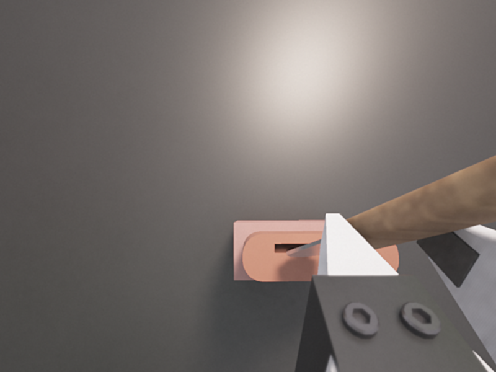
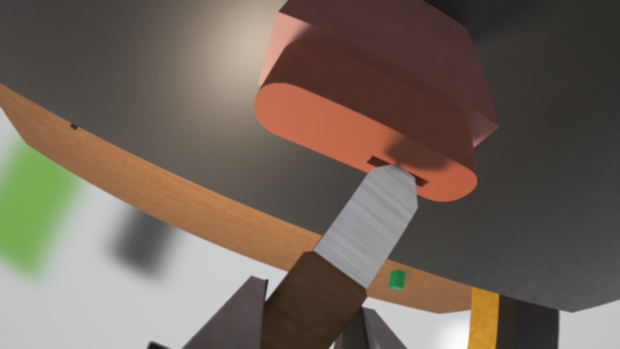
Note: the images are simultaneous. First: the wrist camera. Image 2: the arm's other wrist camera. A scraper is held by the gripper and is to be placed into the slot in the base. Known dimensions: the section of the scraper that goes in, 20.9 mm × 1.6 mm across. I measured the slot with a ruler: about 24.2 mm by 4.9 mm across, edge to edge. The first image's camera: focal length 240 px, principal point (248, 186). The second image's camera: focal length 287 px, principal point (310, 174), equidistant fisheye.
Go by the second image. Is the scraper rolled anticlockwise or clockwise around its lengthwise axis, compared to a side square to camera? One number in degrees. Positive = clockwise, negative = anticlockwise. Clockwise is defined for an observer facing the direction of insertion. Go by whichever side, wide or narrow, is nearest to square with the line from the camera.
17
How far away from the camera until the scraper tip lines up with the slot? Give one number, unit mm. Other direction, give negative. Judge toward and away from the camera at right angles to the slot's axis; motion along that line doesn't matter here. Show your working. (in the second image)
The second image: leading end at (405, 170), slot at (398, 172)
The first image: leading end at (297, 256), slot at (297, 248)
Let g be the gap along the axis, d the offset away from the second image's camera, and s the offset to the right in the second image
s ≈ 2.3 mm
In the second image it looks -0.7 mm out along the axis: 0.81 g + 0.59 d - 0.01 s = -0.7
In the first image it looks 2.0 mm out along the axis: 0.24 g - 0.85 d - 0.47 s = 2.0
Solving: g = 1.5 mm, d = -3.2 mm
Answer: 3.2
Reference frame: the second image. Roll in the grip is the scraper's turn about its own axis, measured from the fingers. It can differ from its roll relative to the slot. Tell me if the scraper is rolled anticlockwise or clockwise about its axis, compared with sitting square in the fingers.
anticlockwise
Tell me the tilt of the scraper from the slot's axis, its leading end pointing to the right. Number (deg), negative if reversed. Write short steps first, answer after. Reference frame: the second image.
Leading end at (405, 170)
50 mm back along its center line: (319, 297)
If it were straight, that would be at (386, 322)
The difference has a component of 73.1 px to the left
At about 3.53 px/mm, that's 73.1 / 3.53 = 20.7 mm
Its back end leans asin(20.7 / 50) = 24° that way, so its leading end points to the right
Answer: 24
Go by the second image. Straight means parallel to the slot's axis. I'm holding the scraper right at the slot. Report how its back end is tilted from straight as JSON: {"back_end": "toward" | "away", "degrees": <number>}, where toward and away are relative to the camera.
{"back_end": "away", "degrees": 6}
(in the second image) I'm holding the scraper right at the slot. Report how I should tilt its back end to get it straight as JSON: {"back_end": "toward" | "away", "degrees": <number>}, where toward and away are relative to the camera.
{"back_end": "toward", "degrees": 6}
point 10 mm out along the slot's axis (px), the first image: (301, 250)
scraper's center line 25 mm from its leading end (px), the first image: (325, 247)
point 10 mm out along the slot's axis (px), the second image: (396, 196)
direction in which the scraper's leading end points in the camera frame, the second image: [0.59, -0.75, 0.28]
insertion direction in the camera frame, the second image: [0.24, -0.81, 0.53]
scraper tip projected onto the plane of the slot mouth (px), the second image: (405, 167)
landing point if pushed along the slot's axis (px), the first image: (296, 255)
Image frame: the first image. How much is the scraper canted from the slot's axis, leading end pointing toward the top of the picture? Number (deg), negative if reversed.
-17
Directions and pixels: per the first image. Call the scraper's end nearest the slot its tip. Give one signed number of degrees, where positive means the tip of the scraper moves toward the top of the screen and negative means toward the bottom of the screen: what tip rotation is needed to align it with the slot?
17
